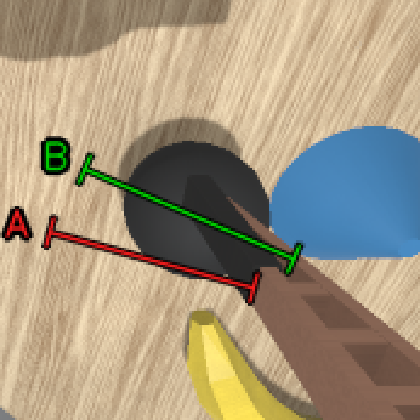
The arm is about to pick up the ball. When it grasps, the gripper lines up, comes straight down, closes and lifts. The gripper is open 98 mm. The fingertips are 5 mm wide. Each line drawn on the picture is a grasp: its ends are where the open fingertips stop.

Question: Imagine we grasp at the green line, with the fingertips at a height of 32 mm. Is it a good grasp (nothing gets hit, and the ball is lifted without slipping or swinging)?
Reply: Yes.
